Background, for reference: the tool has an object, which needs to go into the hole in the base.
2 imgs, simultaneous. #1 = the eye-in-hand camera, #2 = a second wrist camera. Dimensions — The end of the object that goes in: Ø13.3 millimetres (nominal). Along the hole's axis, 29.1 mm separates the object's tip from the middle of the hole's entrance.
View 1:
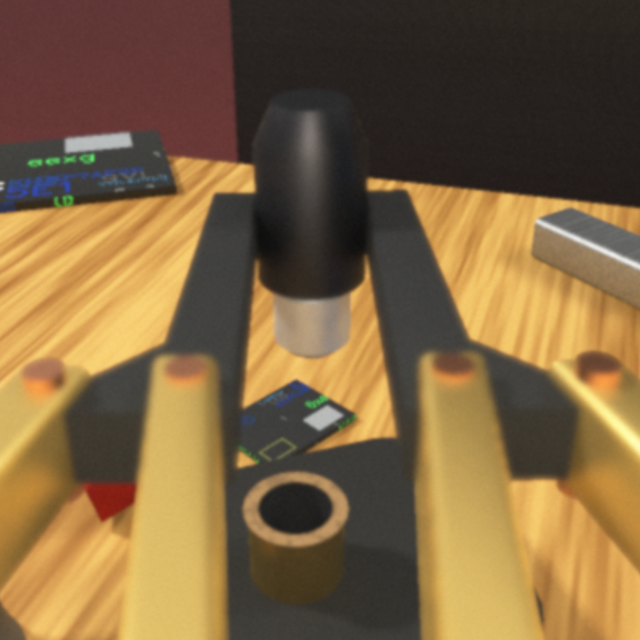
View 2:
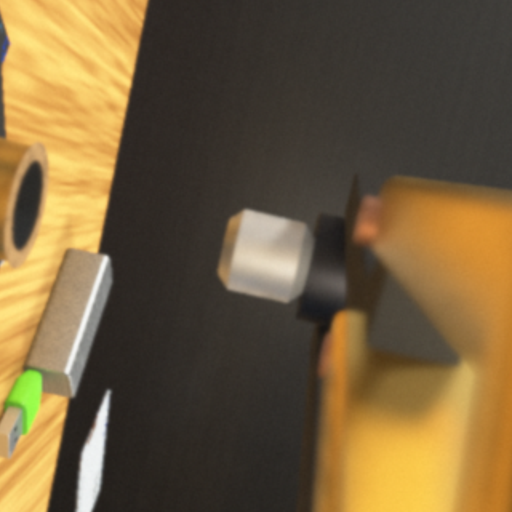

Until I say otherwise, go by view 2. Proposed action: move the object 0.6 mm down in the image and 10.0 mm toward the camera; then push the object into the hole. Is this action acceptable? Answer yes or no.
Yes. It's already straight, so go ahead.
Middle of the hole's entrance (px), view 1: (295, 507)
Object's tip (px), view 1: (312, 344)
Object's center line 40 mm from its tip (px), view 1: (310, 125)
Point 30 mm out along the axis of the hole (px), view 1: (292, 370)
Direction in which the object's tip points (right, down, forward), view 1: [0.02, 0.88, 0.47]
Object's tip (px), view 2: (224, 246)
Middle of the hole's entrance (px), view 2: (27, 205)
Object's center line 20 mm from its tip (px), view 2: (343, 274)
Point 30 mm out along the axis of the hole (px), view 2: (226, 251)
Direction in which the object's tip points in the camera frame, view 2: [-0.97, -0.22, -0.09]
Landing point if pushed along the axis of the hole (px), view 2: (45, 205)
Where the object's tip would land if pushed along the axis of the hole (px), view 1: (313, 472)

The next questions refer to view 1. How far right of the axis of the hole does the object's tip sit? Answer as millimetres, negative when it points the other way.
3.4

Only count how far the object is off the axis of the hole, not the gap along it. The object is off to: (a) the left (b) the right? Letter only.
b
